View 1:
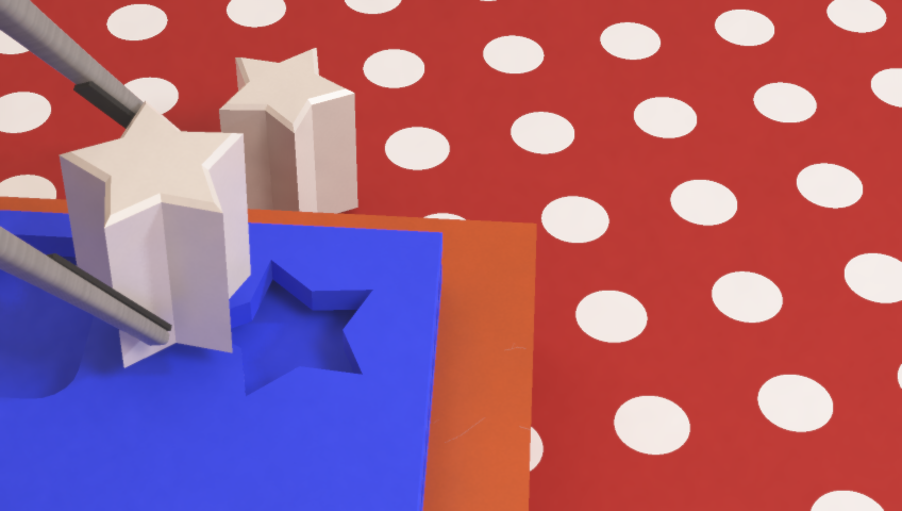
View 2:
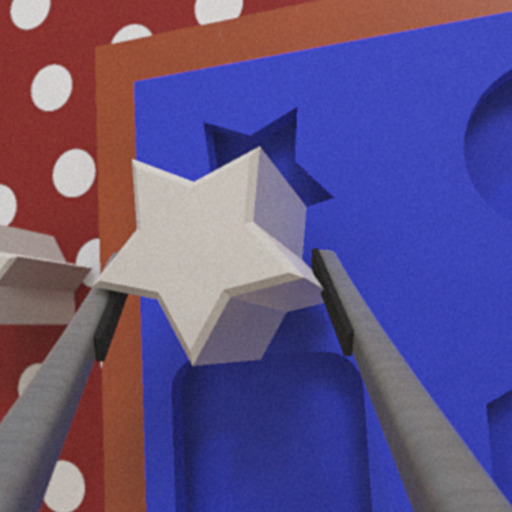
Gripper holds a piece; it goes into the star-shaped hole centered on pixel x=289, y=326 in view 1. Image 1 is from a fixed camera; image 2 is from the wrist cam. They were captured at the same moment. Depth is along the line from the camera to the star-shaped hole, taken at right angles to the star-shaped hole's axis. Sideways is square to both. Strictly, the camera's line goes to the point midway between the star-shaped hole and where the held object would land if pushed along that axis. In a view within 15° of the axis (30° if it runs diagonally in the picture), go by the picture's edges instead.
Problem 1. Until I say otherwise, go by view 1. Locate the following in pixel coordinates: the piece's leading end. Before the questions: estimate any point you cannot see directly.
[170, 309]
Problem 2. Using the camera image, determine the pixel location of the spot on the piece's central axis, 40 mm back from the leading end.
[156, 176]
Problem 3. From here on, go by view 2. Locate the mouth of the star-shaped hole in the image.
[252, 180]
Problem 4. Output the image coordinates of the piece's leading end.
[261, 276]
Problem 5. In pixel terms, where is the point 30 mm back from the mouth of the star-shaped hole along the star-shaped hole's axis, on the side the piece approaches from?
[207, 145]
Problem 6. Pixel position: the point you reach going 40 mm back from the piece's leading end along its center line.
[200, 248]
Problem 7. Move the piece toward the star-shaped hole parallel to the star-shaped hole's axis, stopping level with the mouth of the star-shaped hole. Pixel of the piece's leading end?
[269, 278]
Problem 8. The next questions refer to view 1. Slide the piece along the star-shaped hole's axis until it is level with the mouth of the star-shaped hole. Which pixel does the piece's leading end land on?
[173, 331]
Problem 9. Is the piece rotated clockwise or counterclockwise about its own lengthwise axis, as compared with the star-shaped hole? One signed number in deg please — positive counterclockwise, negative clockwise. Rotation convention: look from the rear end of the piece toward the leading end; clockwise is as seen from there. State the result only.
-2
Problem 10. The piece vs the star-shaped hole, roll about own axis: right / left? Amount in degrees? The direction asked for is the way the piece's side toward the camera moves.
Left, 2°
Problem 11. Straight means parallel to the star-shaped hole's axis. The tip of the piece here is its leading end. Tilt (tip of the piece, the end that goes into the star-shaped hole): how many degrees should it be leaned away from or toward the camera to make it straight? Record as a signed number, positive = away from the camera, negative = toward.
-2°
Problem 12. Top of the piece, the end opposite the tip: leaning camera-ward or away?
Camera-ward
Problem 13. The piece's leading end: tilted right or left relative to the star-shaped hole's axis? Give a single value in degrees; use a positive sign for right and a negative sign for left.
-2
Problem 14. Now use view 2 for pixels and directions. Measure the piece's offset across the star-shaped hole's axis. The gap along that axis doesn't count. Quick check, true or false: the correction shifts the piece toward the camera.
False
